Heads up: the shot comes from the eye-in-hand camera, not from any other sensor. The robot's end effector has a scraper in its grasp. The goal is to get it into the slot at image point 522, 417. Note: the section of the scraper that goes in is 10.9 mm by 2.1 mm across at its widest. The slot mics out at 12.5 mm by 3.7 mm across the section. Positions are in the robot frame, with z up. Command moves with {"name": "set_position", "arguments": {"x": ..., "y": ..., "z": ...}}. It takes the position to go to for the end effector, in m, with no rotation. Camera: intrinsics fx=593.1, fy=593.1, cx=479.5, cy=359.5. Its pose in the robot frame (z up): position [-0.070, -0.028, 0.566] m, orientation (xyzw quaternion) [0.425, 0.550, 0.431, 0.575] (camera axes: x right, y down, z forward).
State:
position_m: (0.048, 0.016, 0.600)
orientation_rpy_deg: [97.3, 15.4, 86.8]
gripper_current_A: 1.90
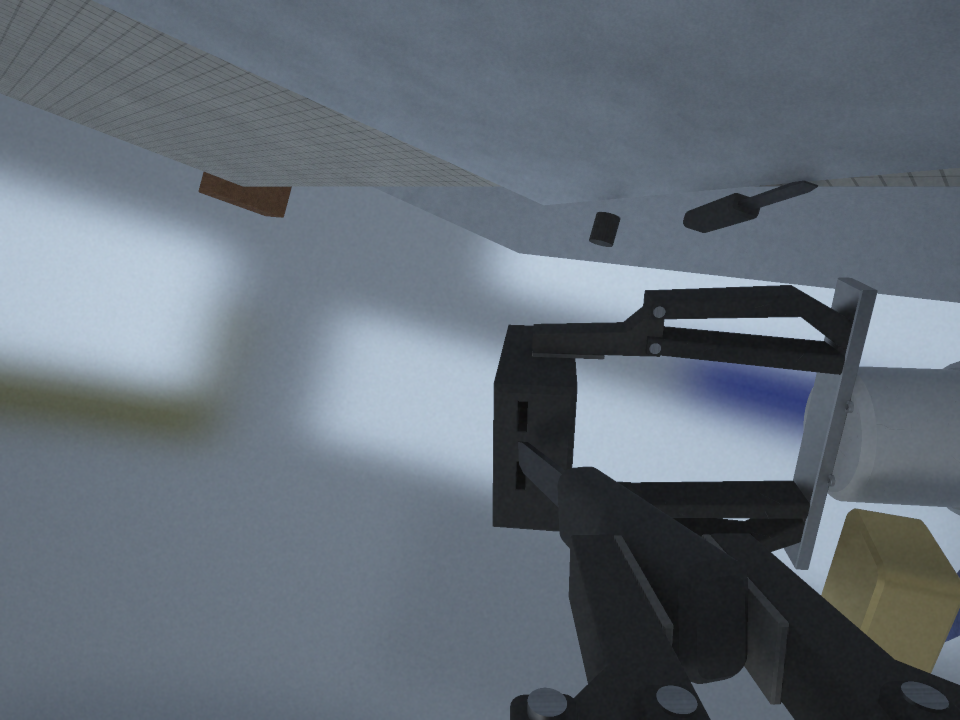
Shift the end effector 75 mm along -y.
{"name": "set_position", "arguments": {"x": 0.048, "y": -0.059, "z": 0.600}}
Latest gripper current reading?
1.90 A
